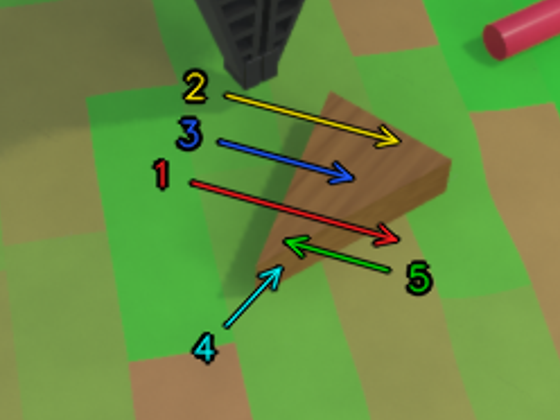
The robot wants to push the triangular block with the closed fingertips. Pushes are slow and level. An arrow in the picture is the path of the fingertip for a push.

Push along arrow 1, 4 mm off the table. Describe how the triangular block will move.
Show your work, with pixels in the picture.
The push goes from (192, 182) to (395, 239).
In the picture, it goes mostly right.
The center of mass is at (346, 185). Projected to the push's height, it's at (345, 194).
The push's line passes below the center of mass.
Pushing right, below the center of mass, turns it counterclockwise.
Answer: It slides, and turns counterclockwise by about 65° (seen from above).
